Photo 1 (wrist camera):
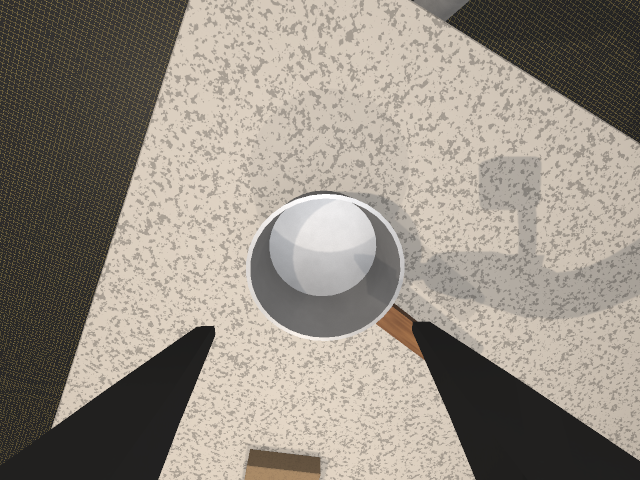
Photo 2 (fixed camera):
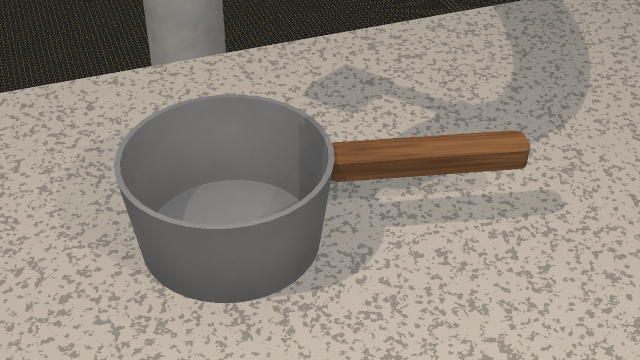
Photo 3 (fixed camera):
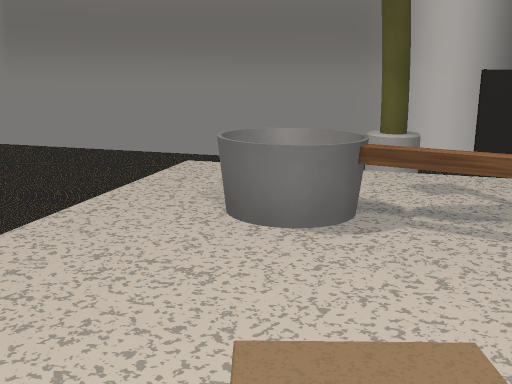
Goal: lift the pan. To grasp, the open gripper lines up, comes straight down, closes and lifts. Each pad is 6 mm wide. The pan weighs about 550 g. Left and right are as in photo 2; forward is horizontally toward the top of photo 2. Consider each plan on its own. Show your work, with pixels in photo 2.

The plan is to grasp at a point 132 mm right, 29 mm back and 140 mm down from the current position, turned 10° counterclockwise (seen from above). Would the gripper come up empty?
Open fingertips: (366, 252) and (438, 168)
Their height above the table: 44 mm
Way in: a finger hits the pan at (438, 144).
Answer: Yes.

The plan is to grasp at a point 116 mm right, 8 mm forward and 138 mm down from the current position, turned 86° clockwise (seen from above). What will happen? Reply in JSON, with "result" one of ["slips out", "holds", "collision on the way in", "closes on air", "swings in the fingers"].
Open fingertips: (319, 139) and (435, 197)
Their height above the table: 46 mm
Way in: clear.
The fingers overlap it by 18 mm from their tips.
Width at the pads: 36 mm
Once gripped, the pads press on it about 30° from head-on.
Weight: about 550 g
Center of mass: (241, 205), 91 mm horizontally from the middle of where it's gripped
That's more twist than the pads can resist.
Answer: {"result": "swings in the fingers"}
